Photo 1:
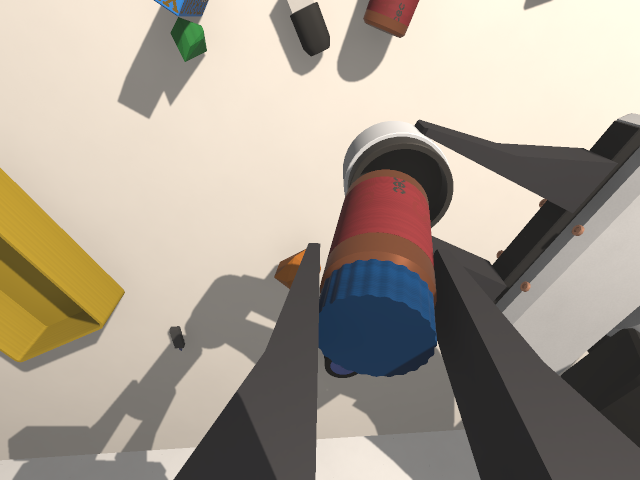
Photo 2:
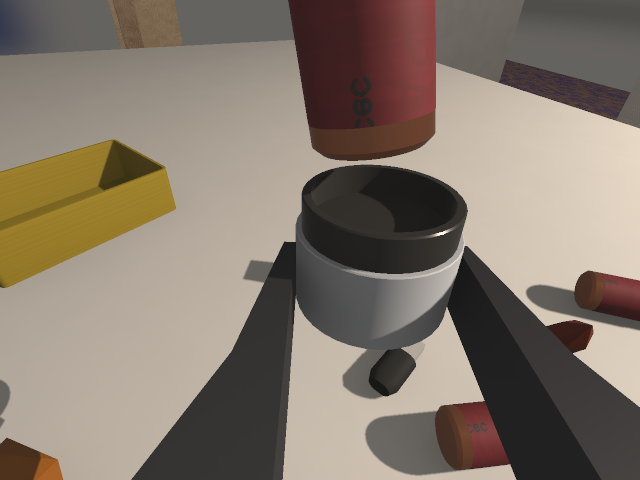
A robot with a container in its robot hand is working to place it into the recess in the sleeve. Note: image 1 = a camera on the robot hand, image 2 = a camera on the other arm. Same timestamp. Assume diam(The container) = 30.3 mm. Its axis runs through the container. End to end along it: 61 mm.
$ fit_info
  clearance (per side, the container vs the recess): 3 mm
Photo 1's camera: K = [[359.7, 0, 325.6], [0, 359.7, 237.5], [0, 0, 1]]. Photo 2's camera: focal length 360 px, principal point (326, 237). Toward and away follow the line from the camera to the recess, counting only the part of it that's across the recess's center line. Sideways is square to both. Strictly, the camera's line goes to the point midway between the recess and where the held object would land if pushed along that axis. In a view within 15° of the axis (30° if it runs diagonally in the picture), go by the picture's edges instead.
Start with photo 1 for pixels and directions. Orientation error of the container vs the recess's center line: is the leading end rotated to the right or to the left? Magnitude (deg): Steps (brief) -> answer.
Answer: Leading end at (385, 205)
50 mm back along its center line: (375, 304)
If it were straight, that would be at (410, 287)
The difference has a component of 39.3 px to the left
At about 4.0 px/mm, that's 39.3 / 4.0 = 9.8 mm
Its back end leans asin(9.8 / 50) = 11° that way, so its leading end points to the right
Final answer: Right, 11 degrees
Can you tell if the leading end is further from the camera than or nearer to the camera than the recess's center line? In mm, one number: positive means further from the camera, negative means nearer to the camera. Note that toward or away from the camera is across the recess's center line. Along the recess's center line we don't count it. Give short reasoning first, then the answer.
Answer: Photo 1: leading end at (385, 205), recess at (400, 194)
Photo 2: leading end at (372, 144), recess at (383, 194)
Let g be the gap along the axis, d the offset away from photo 1's camera, and s the offset to the right in photo 1
s ≈ -6.6 mm
In photo 1 it looks 1.3 mm out along the axis: 0.41 g + 0.91 d + 0.05 s = 1.3
In photo 2 it looks 11.9 mm out along the axis: 0.91 g - 0.37 d - 0.21 s = 11.9
Solving: g = 10.4 mm, d = -2.9 mm
Final answer: -2.9
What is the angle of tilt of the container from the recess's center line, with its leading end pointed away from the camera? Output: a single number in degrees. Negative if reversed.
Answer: -3
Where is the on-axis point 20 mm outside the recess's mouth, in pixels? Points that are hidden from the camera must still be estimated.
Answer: (409, 217)
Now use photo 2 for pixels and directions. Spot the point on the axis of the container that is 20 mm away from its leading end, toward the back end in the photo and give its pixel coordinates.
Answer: (365, 56)
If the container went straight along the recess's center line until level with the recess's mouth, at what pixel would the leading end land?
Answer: (368, 183)
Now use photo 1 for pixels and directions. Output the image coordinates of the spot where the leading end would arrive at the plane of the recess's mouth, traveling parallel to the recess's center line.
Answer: (382, 194)
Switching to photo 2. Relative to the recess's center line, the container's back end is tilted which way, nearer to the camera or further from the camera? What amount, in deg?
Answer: Further, 3 degrees
